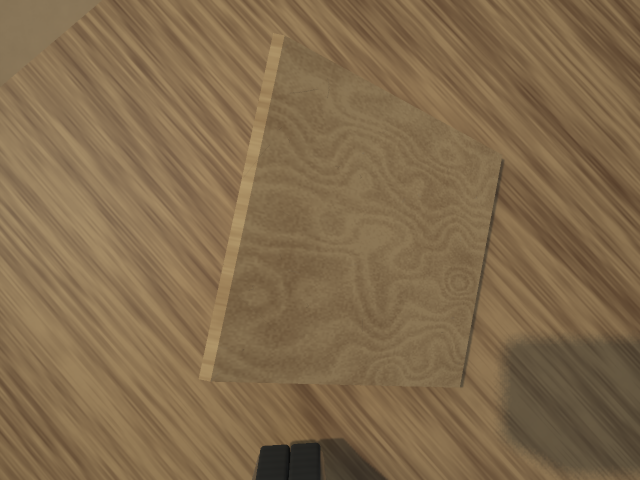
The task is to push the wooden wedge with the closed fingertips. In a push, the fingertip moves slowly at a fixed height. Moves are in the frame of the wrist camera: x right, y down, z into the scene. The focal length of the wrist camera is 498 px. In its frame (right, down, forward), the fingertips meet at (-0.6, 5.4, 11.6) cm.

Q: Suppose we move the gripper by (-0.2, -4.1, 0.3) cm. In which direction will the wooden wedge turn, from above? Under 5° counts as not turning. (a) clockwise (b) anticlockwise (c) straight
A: a
